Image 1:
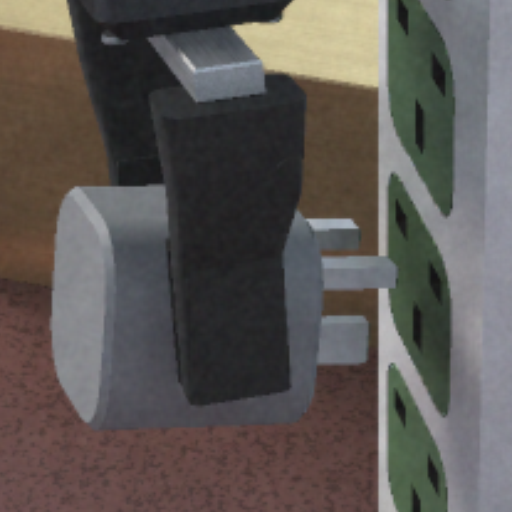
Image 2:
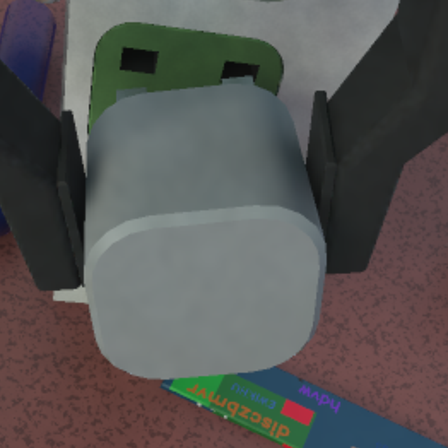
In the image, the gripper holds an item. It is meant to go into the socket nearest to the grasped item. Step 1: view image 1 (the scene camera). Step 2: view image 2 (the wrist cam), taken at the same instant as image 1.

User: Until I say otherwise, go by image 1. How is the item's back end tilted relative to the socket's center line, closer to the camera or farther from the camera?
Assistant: closer
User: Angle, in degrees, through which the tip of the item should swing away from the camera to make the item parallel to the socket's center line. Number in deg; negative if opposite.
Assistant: -6
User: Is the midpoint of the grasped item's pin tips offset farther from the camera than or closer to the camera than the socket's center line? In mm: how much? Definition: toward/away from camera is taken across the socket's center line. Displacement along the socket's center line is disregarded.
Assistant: 1.0 mm closer
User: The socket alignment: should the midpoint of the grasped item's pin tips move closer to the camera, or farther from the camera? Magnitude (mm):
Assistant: 1.0 mm farther
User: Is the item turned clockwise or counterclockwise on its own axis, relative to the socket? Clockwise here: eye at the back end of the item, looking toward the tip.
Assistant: counterclockwise
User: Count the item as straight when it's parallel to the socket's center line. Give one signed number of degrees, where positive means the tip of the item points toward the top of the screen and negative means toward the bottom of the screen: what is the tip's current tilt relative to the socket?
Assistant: -8
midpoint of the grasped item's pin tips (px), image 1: [370, 301]
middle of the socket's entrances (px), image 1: [417, 293]
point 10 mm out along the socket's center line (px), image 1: [366, 302]
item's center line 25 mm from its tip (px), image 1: [240, 304]
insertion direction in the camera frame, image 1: [0.95, -0.15, 0.26]
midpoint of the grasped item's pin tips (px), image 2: [186, 133]
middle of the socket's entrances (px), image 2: [181, 105]
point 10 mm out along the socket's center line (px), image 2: [182, 136]
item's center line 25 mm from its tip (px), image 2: [194, 202]
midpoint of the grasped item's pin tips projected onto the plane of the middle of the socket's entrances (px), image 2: [185, 103]
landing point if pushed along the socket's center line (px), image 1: [419, 293]
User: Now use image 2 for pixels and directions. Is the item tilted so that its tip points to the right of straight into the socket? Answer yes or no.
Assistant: no
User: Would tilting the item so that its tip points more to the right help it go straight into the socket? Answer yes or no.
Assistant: yes
